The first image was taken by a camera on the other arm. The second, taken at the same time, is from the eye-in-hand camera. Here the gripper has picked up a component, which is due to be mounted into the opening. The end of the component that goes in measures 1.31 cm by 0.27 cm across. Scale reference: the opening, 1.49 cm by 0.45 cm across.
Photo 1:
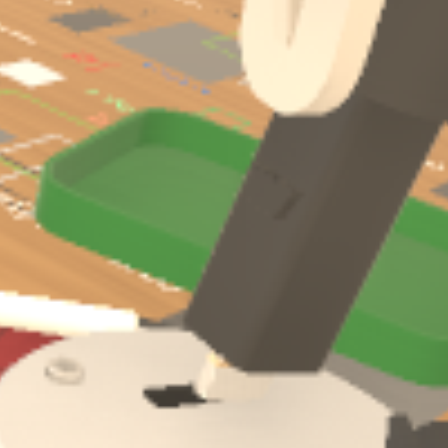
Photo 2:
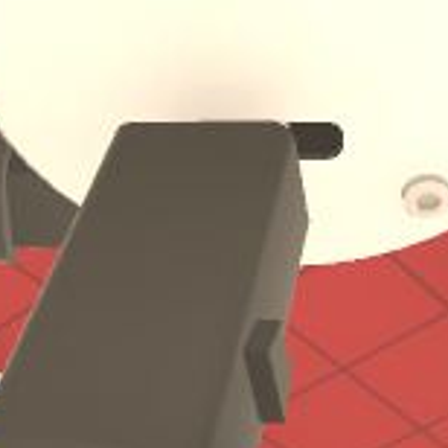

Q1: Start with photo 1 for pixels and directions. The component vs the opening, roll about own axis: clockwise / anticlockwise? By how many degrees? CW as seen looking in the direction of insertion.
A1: 7° anticlockwise

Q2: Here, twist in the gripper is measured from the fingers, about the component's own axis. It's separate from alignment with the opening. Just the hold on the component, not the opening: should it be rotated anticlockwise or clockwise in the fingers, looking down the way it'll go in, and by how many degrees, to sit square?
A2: Clockwise, 7°

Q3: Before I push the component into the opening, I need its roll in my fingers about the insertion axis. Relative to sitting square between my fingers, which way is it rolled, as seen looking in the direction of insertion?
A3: Counterclockwise

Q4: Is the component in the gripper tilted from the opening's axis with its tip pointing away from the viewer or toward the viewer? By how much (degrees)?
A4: 6° toward

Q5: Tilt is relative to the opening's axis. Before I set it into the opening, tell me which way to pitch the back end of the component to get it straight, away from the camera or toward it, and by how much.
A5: Toward the camera by 6°

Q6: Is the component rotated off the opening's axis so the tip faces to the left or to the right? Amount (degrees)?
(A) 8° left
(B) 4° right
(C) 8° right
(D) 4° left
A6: A

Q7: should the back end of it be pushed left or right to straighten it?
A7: left

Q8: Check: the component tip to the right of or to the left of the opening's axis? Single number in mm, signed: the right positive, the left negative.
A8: 5.2

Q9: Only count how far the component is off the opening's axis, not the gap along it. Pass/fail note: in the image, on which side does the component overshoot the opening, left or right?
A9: Right
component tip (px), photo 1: (228, 395)
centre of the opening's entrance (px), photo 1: (192, 394)
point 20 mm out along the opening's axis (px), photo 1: (225, 273)
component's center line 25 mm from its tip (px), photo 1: (299, 243)
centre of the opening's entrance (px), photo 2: (270, 142)
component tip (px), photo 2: (230, 129)
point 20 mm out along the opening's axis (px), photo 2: (271, 276)
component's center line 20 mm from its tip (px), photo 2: (185, 261)
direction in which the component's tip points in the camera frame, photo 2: [0.17, -0.62, 0.77]
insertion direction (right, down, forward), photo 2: [-0.01, -0.63, 0.77]
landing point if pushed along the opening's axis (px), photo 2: (231, 121)
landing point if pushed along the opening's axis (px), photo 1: (226, 402)
